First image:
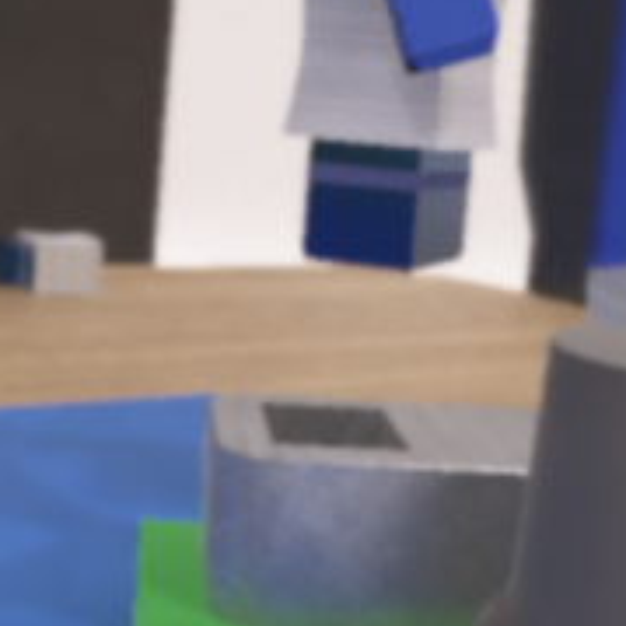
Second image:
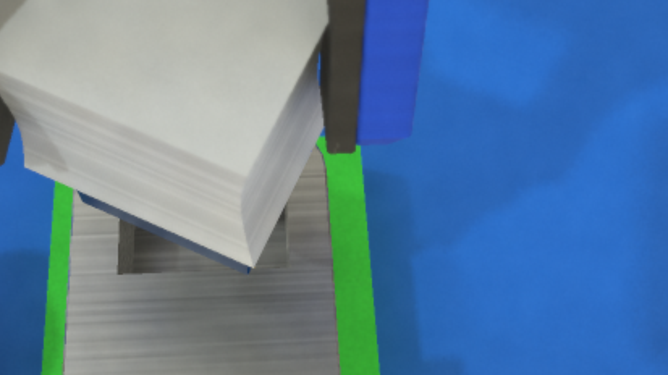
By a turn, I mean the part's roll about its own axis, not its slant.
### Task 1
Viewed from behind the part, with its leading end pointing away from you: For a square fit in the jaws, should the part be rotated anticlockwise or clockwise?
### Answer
Anticlockwise
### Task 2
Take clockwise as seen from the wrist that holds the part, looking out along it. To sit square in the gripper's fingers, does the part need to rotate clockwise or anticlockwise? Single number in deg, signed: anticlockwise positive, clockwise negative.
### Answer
27.1
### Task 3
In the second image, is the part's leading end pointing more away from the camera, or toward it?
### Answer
Away
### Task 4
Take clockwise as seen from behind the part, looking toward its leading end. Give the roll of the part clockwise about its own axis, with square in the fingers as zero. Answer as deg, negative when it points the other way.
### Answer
27.1
